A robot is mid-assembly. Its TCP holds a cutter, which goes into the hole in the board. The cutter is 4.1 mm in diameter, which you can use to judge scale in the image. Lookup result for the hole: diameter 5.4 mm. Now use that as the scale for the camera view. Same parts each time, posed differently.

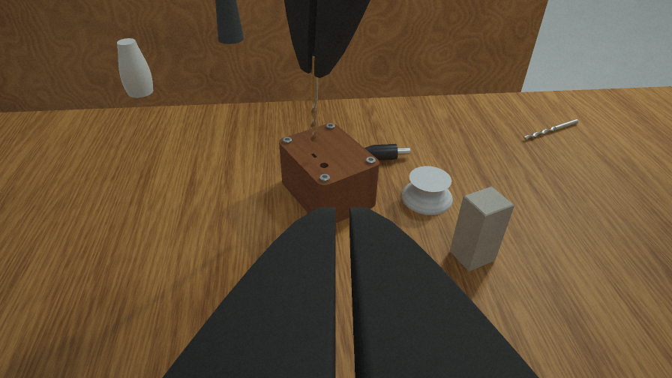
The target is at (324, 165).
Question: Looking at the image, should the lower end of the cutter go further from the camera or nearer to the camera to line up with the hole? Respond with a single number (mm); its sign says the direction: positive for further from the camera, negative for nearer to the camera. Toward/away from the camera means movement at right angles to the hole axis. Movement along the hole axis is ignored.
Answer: -9
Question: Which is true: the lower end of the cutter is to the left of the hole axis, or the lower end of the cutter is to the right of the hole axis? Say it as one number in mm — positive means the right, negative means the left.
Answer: -6
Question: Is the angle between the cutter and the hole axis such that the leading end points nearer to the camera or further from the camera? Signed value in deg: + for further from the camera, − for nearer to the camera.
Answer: 9
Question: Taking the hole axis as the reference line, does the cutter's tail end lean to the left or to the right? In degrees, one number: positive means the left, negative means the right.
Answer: -2
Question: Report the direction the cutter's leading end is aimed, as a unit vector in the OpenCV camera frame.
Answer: [-0.05, 0.67, 0.74]

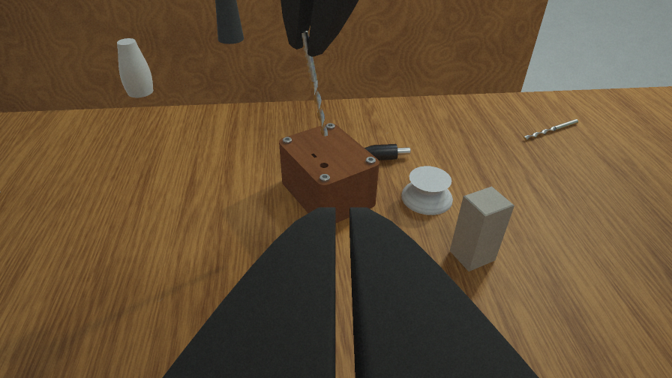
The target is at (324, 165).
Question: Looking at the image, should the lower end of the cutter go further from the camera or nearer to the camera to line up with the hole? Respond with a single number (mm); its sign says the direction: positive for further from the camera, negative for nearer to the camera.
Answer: -2
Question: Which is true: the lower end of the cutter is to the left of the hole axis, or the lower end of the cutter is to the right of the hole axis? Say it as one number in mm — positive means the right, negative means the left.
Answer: 1
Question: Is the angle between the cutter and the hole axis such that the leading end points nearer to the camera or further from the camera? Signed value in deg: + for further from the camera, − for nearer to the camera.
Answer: -11
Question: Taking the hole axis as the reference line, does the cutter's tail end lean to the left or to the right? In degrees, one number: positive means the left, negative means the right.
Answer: 11
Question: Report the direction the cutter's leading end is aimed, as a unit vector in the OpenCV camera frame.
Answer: [0.17, 0.87, 0.47]

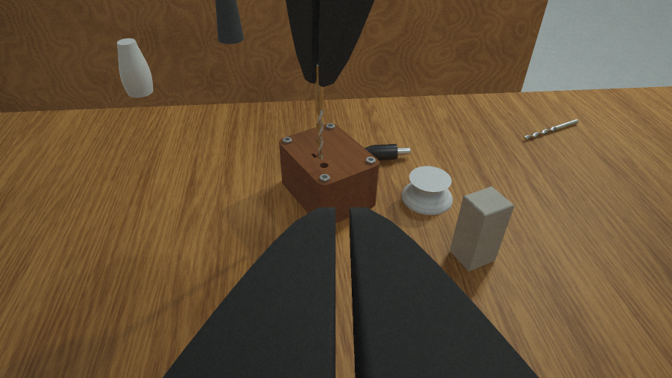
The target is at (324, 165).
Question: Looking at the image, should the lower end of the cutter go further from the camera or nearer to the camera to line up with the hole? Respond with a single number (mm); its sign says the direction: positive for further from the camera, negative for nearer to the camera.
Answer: 3
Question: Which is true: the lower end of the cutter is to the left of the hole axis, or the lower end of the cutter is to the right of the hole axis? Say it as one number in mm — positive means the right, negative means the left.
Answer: -2
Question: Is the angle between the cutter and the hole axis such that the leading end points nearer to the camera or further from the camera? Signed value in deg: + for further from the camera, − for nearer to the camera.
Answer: 0
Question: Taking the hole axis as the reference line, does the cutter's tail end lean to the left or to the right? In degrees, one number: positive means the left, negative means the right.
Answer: 0
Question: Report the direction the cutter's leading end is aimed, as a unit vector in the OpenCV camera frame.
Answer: [-0.01, 0.77, 0.63]

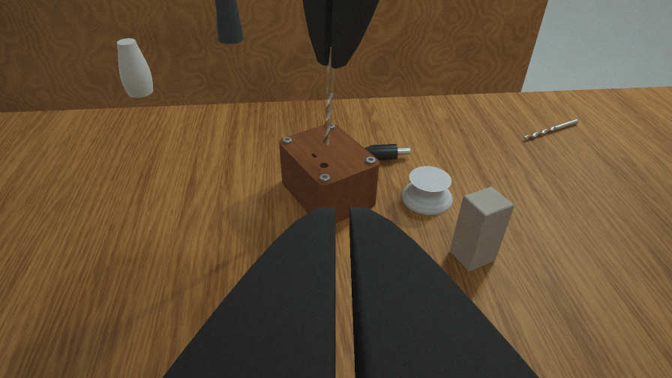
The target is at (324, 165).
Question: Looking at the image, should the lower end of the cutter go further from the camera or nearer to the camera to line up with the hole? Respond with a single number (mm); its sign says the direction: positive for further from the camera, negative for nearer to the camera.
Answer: -5
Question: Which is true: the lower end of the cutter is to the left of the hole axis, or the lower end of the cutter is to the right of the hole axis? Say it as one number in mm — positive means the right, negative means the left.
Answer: 1
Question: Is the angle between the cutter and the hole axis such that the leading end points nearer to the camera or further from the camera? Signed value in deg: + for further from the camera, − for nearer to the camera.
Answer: -4
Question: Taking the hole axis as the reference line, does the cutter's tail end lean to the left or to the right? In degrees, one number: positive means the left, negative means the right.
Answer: -3
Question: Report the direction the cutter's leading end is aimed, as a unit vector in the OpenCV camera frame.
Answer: [-0.07, 0.82, 0.57]
